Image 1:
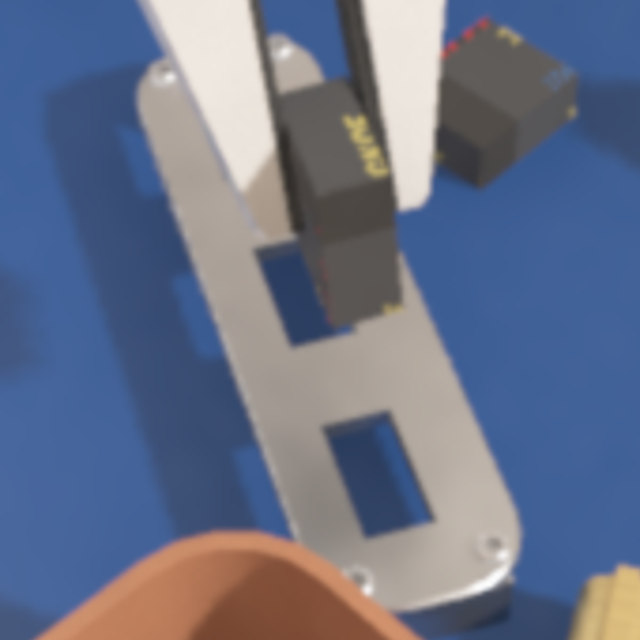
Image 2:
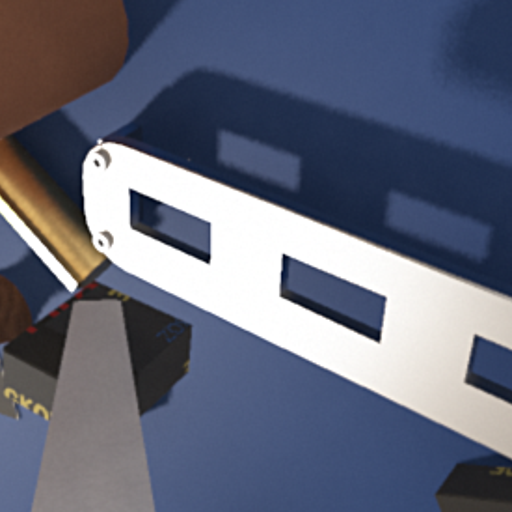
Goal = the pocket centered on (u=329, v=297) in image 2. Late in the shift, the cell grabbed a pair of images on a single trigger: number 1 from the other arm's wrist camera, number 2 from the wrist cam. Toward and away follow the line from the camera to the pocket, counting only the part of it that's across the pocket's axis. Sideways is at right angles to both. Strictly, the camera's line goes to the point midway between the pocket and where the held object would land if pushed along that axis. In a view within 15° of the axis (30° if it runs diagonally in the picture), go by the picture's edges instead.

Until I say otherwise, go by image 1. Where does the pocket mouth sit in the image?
(304, 289)
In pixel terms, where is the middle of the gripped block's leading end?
(347, 270)
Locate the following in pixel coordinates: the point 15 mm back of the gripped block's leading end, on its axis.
(337, 185)
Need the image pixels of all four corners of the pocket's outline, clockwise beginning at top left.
(251, 248), (317, 233), (358, 332), (290, 348)
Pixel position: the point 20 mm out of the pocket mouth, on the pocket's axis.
(301, 193)
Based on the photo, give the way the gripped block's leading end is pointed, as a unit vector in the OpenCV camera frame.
[0.13, 0.59, 0.80]
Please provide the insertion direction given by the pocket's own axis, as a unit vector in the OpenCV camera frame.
[0.04, 0.55, 0.83]
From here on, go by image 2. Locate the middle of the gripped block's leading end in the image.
(142, 324)
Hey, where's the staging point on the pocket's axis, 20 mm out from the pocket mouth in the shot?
(266, 357)
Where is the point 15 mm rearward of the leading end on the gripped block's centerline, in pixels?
(86, 369)
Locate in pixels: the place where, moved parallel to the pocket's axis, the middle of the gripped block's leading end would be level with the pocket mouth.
(230, 253)
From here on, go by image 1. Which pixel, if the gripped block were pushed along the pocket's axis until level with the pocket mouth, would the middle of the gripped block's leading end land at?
(346, 394)
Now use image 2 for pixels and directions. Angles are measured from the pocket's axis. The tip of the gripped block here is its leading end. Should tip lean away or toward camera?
toward
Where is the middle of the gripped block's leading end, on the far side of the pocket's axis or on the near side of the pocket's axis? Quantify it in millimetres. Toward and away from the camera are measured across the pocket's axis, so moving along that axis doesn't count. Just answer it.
12 mm to the far side
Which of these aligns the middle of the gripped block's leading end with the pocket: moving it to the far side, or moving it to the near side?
near side
